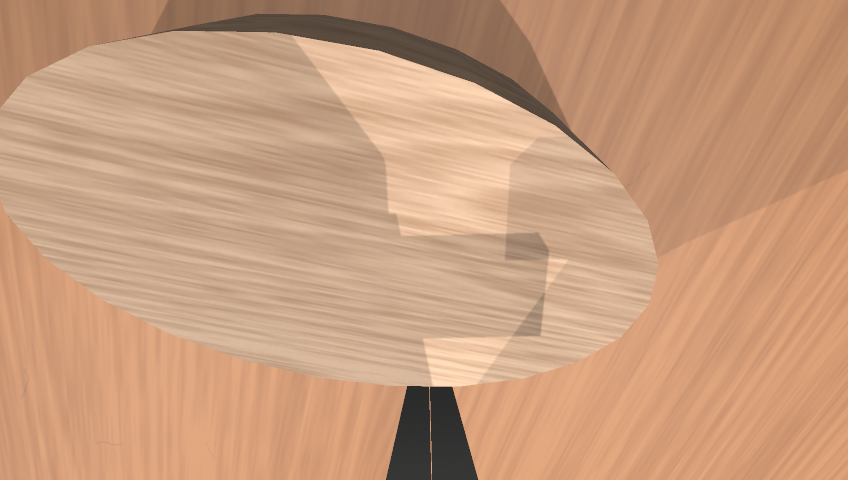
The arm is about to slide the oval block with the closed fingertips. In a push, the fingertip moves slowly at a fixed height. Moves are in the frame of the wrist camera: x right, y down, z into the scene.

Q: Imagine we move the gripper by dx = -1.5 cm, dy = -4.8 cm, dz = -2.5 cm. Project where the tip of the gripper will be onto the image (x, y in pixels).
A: (365, 214)

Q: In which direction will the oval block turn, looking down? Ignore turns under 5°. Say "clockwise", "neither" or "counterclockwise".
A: neither

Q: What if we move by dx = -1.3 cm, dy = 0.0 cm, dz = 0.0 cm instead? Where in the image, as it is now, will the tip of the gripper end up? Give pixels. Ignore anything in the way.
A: (383, 389)

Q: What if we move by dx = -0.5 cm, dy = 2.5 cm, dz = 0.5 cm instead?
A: (411, 470)
